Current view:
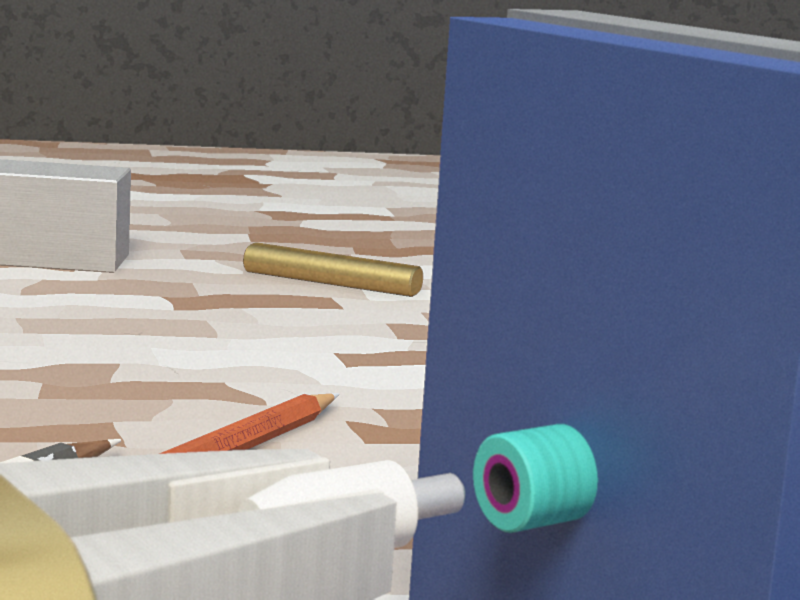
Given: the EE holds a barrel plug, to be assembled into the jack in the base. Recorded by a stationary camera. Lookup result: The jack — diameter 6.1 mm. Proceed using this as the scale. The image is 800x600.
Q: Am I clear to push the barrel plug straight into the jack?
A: Yes. It's lined up and straight, so slide it straight in.
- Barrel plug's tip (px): (456, 492)
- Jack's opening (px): (501, 483)
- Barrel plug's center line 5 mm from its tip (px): (428, 497)
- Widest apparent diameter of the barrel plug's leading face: 27 px
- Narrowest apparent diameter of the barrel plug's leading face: 16 px
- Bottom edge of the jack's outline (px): (505, 504)
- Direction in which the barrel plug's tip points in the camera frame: [0.82, -0.08, 0.56]
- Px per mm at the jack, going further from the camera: 4.1
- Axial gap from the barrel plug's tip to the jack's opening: 8.2 mm
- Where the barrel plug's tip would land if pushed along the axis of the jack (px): (502, 483)
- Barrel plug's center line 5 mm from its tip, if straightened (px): (428, 497)
